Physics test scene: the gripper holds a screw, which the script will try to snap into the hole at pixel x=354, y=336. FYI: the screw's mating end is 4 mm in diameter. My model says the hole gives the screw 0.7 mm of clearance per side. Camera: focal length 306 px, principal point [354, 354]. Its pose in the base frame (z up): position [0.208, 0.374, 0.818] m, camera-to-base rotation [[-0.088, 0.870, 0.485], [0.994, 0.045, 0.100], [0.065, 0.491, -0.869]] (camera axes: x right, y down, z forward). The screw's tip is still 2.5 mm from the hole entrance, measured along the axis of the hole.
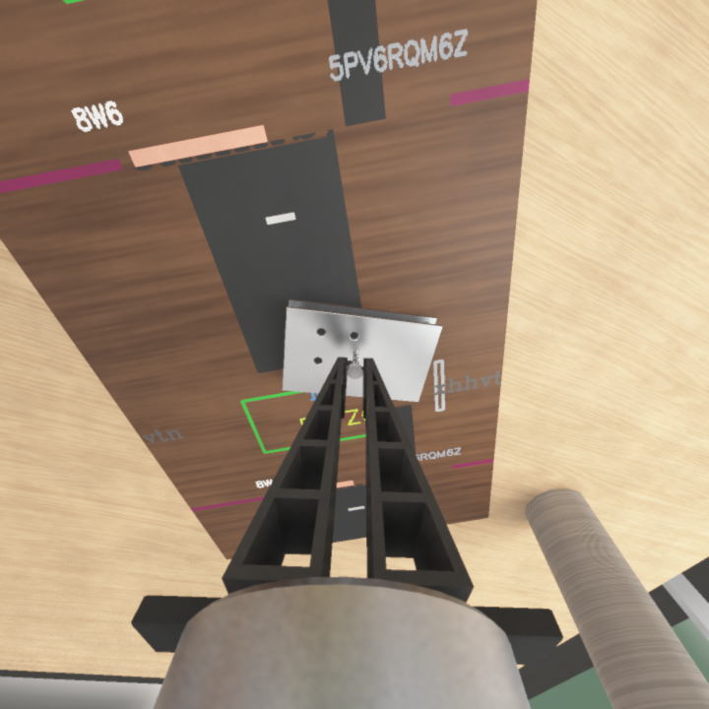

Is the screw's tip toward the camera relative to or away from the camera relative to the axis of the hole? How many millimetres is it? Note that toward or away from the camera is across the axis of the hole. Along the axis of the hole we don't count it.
Away, 10.8 mm
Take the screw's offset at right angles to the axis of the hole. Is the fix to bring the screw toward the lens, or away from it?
Toward the lens, 10.8 mm.
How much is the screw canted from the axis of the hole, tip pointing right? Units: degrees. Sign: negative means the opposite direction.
6
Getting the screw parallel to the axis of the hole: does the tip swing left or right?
Left
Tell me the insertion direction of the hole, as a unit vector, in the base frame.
[0.00, 0.00, -1.00]
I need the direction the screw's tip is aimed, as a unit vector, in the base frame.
[-0.05, 0.10, -0.99]
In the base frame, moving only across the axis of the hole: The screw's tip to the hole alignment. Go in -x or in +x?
-x
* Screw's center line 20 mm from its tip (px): [355, 371]
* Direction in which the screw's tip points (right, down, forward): [0.04, -0.53, 0.85]
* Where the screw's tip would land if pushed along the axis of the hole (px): [355, 351]
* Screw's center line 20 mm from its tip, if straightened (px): [358, 369]
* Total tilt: 6 degrees
